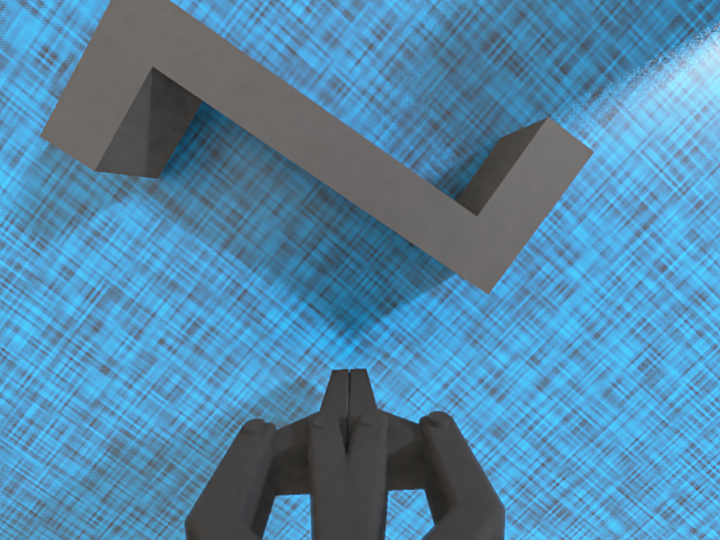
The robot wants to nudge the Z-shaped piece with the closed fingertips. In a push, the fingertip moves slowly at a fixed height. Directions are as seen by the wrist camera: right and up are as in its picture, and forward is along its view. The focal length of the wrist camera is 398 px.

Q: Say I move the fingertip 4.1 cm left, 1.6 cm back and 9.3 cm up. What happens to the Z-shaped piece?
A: It slides, and turns clockwise by about 10° (seen from above).

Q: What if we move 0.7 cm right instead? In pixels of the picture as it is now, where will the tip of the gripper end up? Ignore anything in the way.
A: (373, 387)
